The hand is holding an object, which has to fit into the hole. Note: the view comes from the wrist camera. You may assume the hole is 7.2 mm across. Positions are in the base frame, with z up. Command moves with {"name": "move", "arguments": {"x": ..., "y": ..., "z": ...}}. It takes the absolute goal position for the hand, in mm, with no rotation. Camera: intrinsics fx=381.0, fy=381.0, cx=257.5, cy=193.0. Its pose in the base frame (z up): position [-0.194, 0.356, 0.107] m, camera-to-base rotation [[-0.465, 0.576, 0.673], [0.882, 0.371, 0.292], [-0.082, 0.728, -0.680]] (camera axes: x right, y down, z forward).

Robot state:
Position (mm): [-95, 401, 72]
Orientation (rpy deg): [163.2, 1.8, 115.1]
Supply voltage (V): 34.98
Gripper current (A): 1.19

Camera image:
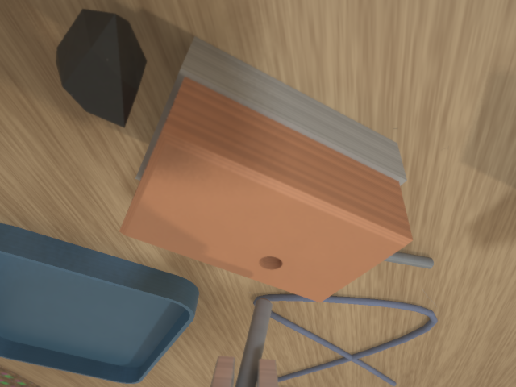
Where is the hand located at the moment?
[-95, 401, 72]
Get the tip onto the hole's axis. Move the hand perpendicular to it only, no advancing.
{"name": "move", "arguments": {"x": -105, "y": 397, "z": 72}}
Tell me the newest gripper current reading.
1.19 A
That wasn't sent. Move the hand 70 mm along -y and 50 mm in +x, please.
{"name": "move", "arguments": {"x": -45, "y": 331, "z": 72}}
